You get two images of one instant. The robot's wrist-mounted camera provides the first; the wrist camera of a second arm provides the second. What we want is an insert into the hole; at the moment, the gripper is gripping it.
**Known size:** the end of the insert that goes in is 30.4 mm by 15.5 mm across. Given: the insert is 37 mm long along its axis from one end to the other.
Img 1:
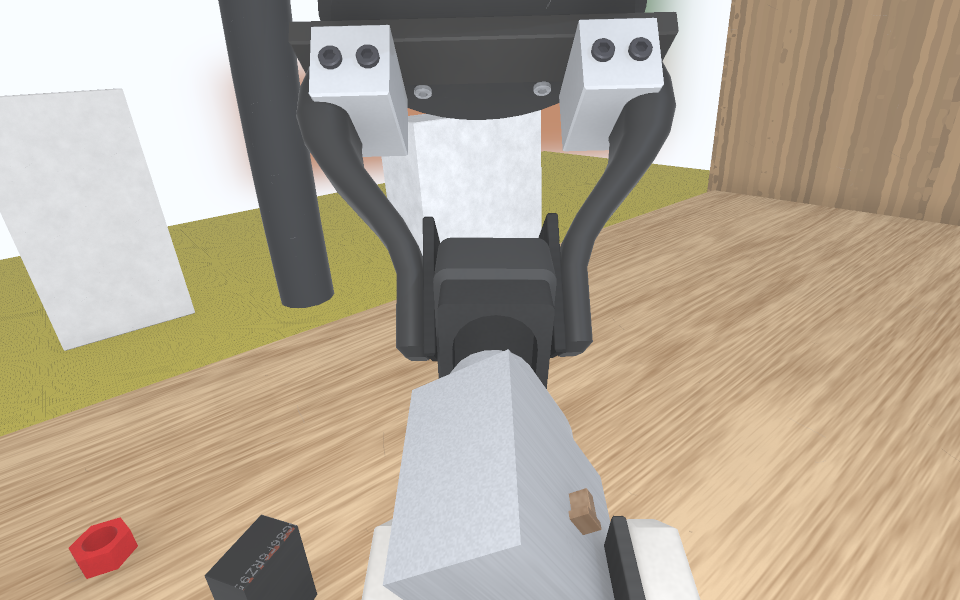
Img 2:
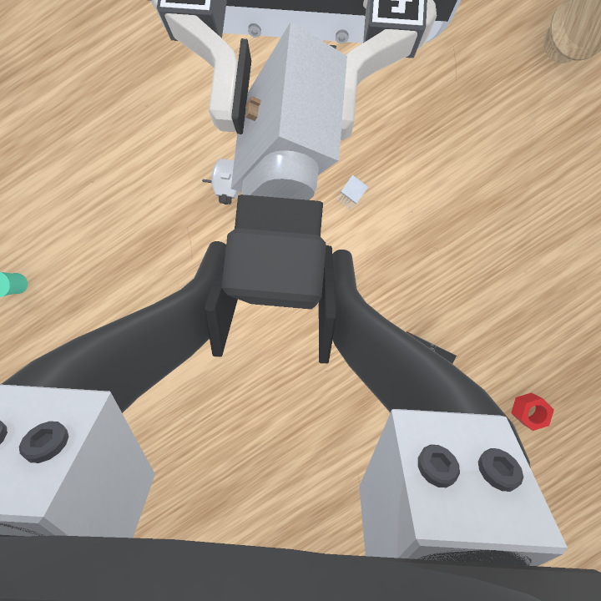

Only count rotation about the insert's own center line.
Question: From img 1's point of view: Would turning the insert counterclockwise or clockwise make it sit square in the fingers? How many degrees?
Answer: 30° clockwise
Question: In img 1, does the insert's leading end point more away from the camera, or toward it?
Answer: away
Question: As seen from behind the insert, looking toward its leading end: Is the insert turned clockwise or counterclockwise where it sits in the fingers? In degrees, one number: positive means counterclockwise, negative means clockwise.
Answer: 30
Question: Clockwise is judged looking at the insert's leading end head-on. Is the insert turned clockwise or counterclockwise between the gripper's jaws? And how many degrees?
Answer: 30° clockwise
